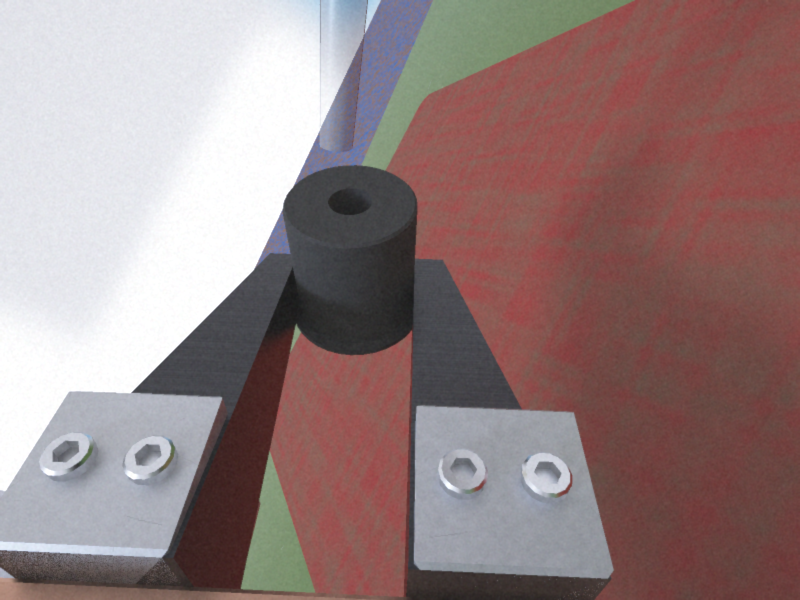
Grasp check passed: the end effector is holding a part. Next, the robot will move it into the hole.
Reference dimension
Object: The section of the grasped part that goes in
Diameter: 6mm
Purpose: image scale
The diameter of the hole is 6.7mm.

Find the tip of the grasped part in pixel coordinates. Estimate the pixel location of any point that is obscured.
[336, 145]
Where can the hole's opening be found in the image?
[350, 201]
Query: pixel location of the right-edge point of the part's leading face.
[352, 146]
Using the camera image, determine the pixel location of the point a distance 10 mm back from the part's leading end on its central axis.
[340, 71]
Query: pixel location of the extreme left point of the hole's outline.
[328, 202]
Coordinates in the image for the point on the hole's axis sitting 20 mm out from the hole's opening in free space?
[340, 66]
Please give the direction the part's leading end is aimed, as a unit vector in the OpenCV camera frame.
[-0.13, 0.79, 0.59]
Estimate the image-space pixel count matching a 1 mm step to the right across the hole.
6.7
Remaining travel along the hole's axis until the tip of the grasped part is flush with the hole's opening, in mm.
7 mm
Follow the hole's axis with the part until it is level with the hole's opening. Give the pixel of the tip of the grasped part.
[339, 188]
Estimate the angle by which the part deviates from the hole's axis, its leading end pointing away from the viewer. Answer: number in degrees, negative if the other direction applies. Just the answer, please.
-9.9
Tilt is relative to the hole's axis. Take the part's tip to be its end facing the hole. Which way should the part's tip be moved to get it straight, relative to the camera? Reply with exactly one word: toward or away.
away
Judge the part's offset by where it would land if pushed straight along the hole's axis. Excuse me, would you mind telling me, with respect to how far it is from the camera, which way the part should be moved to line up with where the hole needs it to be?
Nearer the camera
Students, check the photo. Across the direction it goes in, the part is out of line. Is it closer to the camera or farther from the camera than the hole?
Farther
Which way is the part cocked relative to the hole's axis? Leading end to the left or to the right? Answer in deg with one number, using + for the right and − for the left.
-7.7
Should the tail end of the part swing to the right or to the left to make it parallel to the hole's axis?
left
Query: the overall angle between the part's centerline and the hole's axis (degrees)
12.5
